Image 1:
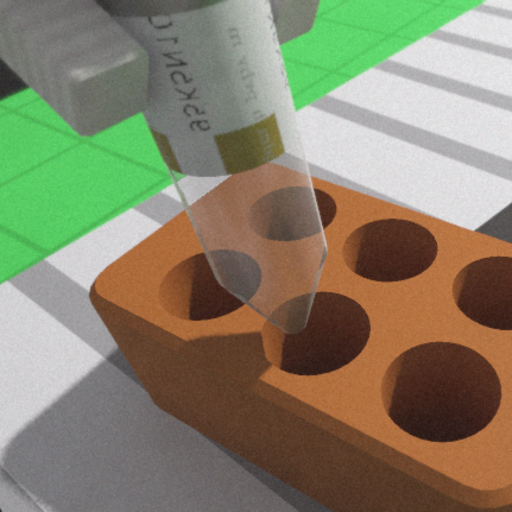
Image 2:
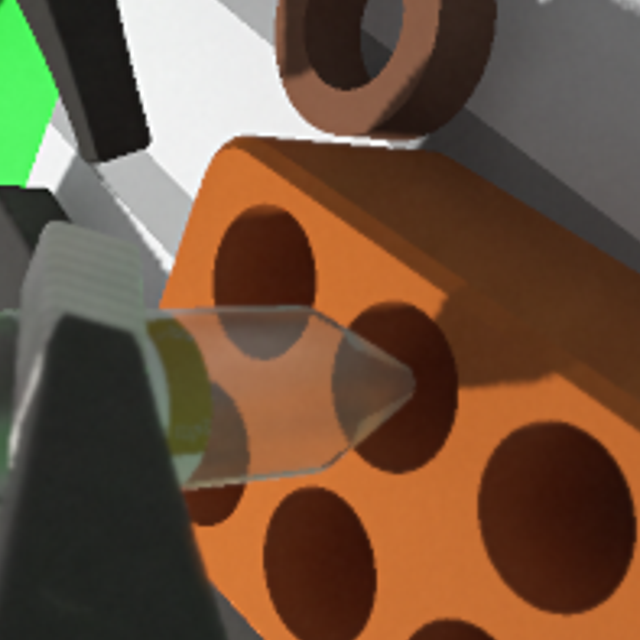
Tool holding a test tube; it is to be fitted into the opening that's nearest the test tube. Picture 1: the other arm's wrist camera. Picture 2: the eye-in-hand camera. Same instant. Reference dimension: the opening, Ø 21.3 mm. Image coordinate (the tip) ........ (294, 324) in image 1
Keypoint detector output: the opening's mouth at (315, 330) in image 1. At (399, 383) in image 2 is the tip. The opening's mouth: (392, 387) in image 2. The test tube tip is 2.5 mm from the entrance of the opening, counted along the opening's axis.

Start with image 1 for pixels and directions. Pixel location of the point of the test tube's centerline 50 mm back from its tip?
(205, 61)
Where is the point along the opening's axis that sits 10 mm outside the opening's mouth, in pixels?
(307, 295)
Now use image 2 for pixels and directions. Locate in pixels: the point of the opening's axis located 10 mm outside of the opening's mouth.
(332, 389)
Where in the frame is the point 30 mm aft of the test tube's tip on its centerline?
(214, 396)
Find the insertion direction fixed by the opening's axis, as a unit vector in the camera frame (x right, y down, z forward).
[0.82, 0.00, 0.57]
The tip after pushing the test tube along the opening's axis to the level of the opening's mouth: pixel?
(414, 382)
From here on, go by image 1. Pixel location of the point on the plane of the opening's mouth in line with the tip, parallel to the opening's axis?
(296, 333)
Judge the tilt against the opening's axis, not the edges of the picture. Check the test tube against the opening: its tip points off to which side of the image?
Right
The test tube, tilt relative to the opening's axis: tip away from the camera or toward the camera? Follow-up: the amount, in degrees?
toward, 2 degrees
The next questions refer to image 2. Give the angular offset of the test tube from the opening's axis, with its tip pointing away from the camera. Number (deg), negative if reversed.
3
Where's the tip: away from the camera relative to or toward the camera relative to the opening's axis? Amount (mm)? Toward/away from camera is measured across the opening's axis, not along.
toward, 3.7 mm
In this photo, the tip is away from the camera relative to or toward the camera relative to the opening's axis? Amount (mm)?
toward, 3.7 mm
